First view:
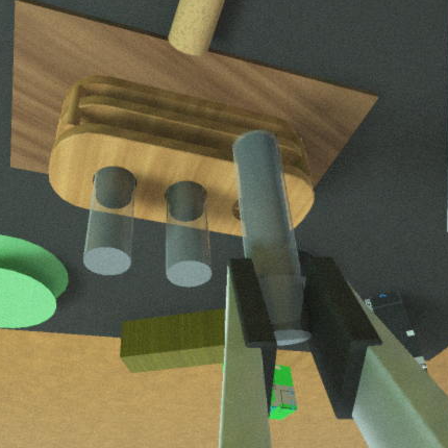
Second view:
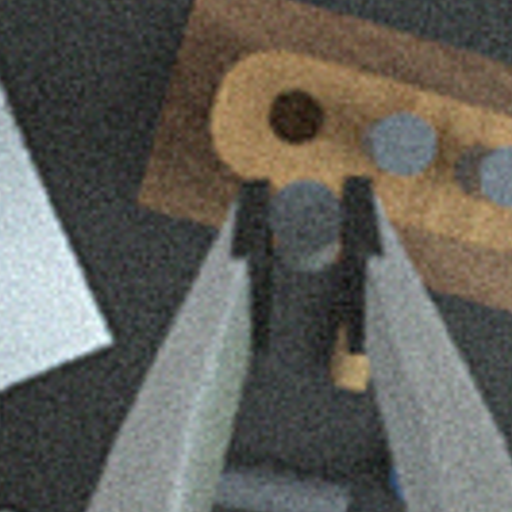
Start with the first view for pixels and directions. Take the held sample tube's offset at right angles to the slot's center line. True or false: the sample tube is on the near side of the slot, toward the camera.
True
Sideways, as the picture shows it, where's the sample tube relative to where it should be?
Too far right
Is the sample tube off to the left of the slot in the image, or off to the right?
It's off to the right.
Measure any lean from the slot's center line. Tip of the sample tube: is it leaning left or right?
Right.
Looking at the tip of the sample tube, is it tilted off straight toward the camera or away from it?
Toward
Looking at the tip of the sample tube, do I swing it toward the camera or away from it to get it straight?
Away
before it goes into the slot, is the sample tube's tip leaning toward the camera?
yes
